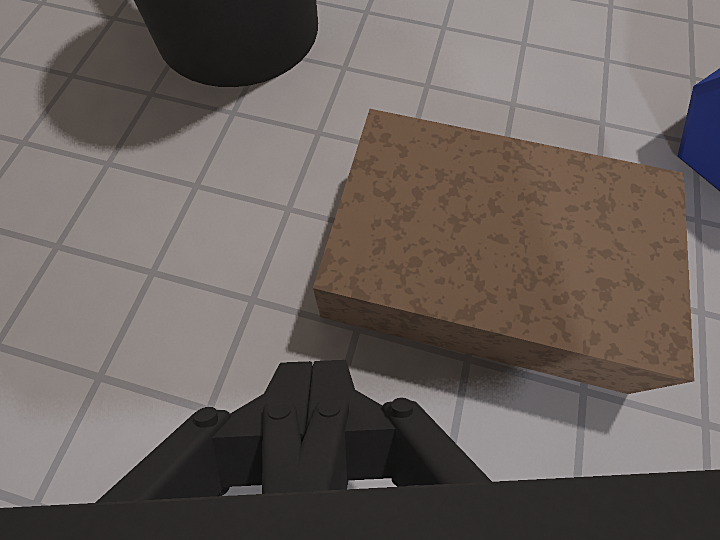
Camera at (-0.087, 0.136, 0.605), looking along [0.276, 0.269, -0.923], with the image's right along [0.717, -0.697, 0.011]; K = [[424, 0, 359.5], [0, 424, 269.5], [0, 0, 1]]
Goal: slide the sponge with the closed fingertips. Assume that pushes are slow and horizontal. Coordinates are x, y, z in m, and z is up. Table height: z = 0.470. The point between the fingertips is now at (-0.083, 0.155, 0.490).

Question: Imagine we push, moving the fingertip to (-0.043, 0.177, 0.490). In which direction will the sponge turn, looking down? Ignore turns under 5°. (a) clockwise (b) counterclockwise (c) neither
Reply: a

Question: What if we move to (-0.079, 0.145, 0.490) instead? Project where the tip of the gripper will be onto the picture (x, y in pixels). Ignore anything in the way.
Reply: (353, 398)
